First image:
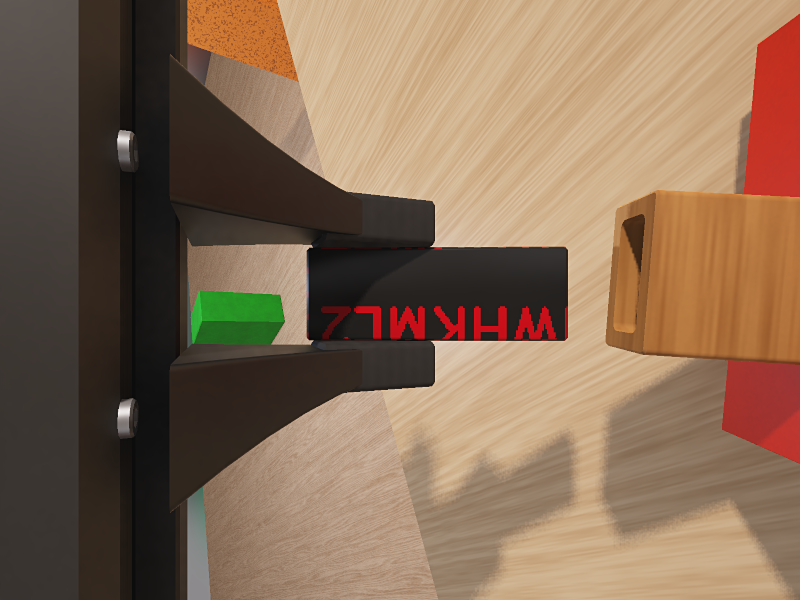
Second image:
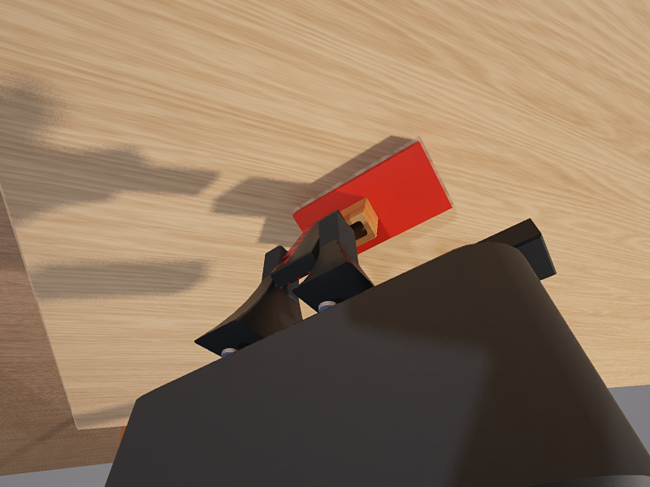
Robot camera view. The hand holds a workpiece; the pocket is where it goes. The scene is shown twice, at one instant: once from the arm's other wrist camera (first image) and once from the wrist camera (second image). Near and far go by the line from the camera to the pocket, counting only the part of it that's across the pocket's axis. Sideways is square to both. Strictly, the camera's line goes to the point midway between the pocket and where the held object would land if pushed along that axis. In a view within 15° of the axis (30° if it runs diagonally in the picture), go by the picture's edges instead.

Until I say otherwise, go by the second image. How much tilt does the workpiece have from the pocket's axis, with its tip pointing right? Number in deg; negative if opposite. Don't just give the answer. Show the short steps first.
Tip at (326, 223)
30 mm back along its center line: (309, 249)
If it were straight, that would be at (313, 247)
The difference has a component of 2.8 px left
At about 2.65 px/mm, that's 2.8 / 2.65 = 1.1 mm
Its tail end leans asin(1.1 / 30) = 2° that way, so its tip points right
Final answer: 2
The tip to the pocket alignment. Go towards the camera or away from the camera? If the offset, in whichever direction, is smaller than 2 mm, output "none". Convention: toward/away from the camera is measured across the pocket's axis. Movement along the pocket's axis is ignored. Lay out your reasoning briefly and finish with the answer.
The second image: tip at (326, 223), pocket at (346, 236)
The first image: tip at (562, 294), pocket at (628, 274)
Let g be the gap along the axis, d the offset away from the second image's camera, and s the offset to the right in the second image
s ≈ -11.2 mm
In the second image it looks -2.3 mm out along the axis: 0.34 g + 0.94 d + 0.09 s = -2.3
In the first image it looks 10.7 mm out along the axis: 0.9 g - 0.28 d - 0.32 s = 10.7
Solving: g = 6.7 mm, d = -3.8 mm
Final answer: away
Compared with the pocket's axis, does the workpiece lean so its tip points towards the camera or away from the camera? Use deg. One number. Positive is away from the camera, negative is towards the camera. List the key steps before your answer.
If it were straight, the workpiece would be seen about 19° from end-on
It's seen about 23° from end-on
Its tail end leans 23 - 19 = 4° away from the camera, so its tip points towards the camera
Final answer: -4
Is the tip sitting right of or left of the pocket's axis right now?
left
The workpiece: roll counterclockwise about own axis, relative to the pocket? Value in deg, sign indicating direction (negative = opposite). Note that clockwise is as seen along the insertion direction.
2
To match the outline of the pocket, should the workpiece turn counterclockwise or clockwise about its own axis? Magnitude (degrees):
2° clockwise
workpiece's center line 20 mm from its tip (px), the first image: (458, 294)
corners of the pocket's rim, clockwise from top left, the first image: (621, 221), (645, 212), (635, 334), (612, 330)
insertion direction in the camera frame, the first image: [1.00, 0.06, -0.03]
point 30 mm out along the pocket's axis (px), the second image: (338, 260)
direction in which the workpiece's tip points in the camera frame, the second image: [0.21, -0.40, 0.89]
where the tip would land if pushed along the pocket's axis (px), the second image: (328, 219)
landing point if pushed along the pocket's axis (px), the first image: (598, 296)
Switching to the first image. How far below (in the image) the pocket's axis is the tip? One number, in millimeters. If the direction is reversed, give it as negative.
4.2
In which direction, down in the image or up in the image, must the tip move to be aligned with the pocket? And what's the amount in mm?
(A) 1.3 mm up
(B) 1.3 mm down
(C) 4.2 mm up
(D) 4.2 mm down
C
